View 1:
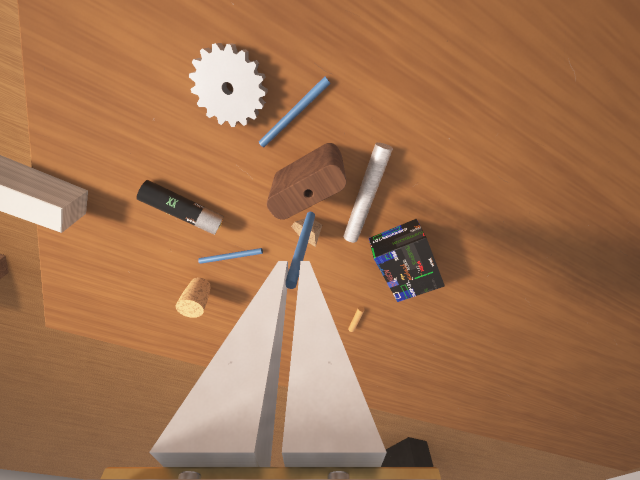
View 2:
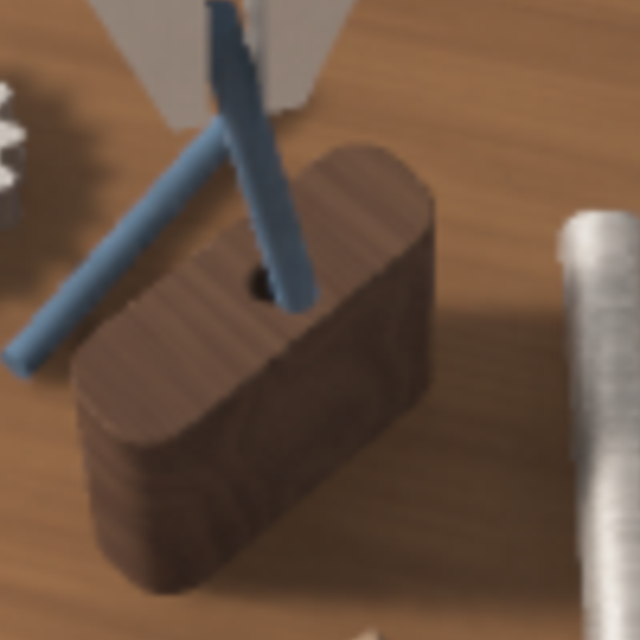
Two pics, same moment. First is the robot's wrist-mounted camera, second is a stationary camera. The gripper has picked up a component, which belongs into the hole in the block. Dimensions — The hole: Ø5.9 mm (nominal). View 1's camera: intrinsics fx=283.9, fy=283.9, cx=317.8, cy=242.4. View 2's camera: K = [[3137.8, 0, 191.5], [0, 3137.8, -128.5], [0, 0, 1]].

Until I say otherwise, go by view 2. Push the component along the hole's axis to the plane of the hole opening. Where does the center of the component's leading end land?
(299, 339)
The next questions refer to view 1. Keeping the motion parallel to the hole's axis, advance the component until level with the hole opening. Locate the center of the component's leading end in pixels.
(311, 206)
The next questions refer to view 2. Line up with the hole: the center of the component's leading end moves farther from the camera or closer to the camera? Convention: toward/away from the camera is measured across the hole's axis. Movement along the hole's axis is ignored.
Farther
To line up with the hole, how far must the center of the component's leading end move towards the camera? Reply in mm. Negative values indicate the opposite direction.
-9.2
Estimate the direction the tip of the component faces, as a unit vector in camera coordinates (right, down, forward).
[0.17, 0.60, 0.78]
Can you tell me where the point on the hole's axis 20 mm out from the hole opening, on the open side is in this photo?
(267, 201)
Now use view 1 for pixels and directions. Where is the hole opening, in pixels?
(308, 193)
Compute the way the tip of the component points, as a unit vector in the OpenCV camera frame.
[0.13, -0.60, 0.79]
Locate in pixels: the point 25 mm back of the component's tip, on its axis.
(304, 237)
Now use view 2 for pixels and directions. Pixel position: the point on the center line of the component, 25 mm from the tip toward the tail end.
(267, 195)
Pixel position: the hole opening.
(271, 282)
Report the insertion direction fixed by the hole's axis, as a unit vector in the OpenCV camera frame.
[0.05, 0.63, 0.77]
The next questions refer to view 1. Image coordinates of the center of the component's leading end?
(310, 215)
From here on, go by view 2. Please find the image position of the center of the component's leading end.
(297, 294)
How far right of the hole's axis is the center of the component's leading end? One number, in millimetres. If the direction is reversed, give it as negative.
+3.4
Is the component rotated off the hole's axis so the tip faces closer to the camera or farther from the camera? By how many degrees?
1 deg farther
